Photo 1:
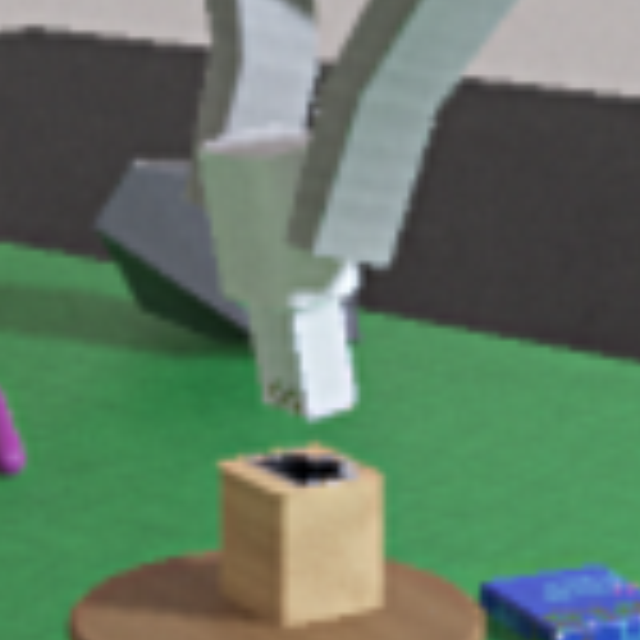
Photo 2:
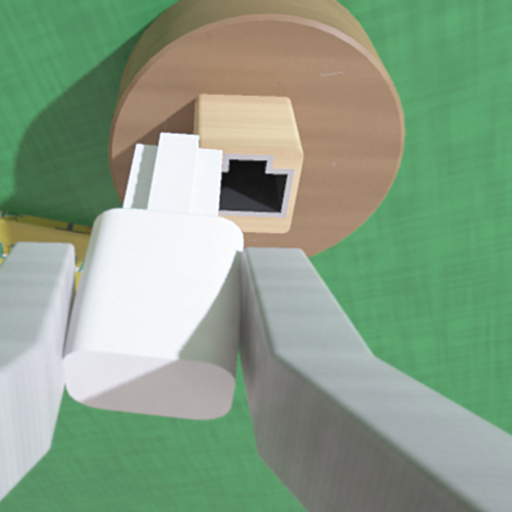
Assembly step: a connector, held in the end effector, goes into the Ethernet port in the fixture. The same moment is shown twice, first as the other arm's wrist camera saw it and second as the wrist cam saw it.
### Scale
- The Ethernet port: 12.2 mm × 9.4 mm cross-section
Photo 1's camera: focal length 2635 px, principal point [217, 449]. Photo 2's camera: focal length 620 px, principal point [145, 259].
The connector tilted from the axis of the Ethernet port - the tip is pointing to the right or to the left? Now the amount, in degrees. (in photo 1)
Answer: Right, 10 degrees
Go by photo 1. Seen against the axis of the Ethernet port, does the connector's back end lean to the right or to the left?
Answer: Left
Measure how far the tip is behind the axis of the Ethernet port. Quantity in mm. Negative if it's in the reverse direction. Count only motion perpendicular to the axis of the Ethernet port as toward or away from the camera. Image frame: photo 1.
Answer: 12.5
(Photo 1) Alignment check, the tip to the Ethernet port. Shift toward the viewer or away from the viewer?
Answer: Toward
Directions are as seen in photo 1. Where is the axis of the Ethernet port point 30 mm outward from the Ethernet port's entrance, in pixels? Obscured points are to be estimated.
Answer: [301, 233]
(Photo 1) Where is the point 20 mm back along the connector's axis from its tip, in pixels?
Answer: [283, 255]
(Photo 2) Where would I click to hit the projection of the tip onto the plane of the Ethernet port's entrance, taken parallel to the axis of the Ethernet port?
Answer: [179, 146]
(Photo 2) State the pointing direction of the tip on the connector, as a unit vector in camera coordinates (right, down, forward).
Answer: [0.13, -0.76, 0.64]
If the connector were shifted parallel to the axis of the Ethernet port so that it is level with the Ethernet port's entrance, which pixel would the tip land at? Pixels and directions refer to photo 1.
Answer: [308, 441]
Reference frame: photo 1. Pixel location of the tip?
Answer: [308, 404]
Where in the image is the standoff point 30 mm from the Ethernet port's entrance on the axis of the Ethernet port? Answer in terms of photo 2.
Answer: [257, 339]
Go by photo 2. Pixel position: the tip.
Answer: [178, 164]
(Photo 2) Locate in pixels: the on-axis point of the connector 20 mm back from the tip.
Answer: [163, 276]
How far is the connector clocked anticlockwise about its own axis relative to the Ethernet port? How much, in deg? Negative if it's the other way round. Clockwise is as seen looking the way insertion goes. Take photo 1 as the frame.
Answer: 0
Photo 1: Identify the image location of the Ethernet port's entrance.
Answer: [300, 469]
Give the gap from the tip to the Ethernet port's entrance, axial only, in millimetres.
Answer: 4.9 mm
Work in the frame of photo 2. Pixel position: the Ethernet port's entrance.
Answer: [244, 192]
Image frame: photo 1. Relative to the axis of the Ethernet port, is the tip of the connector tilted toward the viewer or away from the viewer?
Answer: Away
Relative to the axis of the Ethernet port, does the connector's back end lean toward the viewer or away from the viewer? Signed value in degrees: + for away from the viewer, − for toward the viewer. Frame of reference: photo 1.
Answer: -2
